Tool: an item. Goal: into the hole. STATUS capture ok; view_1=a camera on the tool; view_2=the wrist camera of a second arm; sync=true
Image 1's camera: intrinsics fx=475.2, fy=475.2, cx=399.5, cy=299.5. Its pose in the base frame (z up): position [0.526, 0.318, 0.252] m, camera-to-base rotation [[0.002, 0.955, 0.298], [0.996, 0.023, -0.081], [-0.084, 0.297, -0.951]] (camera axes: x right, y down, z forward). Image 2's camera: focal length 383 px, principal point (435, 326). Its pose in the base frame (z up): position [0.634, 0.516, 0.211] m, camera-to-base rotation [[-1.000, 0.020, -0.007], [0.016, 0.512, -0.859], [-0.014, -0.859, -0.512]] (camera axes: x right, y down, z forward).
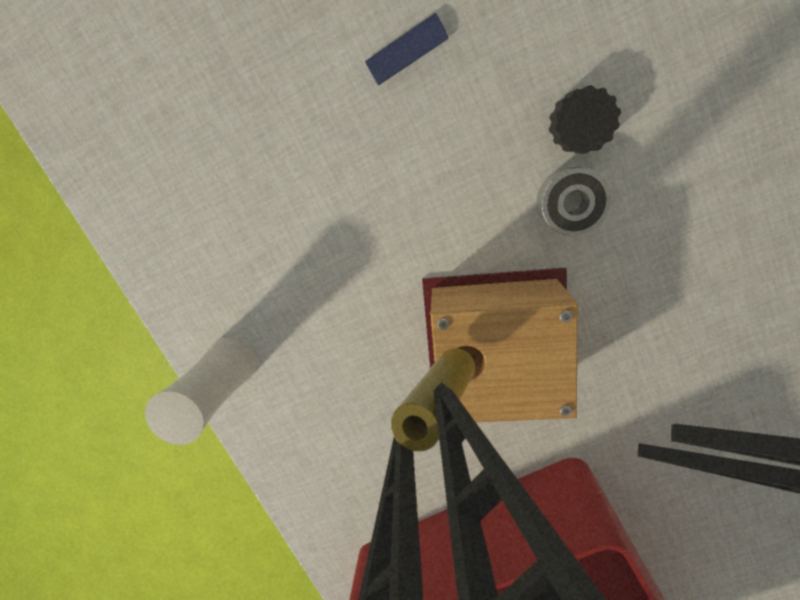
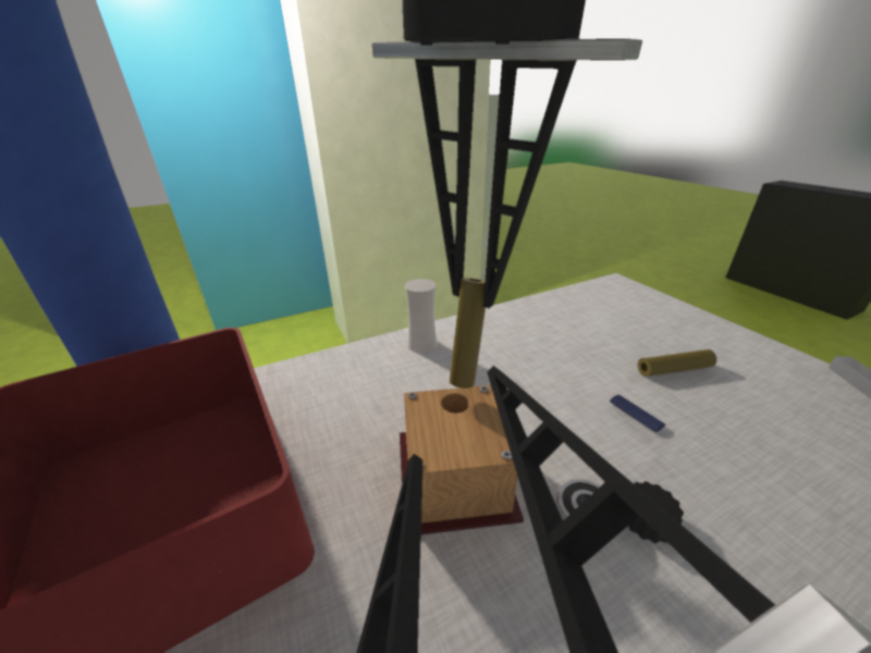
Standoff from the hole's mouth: 12.2 mm
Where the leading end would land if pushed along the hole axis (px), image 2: (461, 397)
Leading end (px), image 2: (461, 382)
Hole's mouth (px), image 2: (455, 402)

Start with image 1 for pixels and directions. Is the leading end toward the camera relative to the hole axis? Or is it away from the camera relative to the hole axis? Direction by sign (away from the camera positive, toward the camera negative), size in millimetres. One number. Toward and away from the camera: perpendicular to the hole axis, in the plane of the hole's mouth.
-4.8
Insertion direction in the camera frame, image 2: [0.01, 0.86, 0.51]
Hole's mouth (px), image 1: (466, 363)

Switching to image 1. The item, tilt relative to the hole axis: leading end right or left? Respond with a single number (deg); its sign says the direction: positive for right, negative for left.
13

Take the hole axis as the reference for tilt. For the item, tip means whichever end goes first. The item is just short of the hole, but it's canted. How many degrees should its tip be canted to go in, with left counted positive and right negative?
+13°
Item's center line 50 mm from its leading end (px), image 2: (472, 305)
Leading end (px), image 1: (456, 366)

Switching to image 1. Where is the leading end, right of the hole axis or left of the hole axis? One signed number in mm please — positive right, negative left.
-4.6

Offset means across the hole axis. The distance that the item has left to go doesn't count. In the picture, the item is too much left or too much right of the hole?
Too much left
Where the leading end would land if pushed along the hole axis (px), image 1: (455, 354)
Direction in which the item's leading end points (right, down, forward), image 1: [0.31, -0.17, 0.93]

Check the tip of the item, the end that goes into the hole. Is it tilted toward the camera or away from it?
Away from it
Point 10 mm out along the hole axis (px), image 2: (455, 390)
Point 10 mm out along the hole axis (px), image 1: (467, 372)
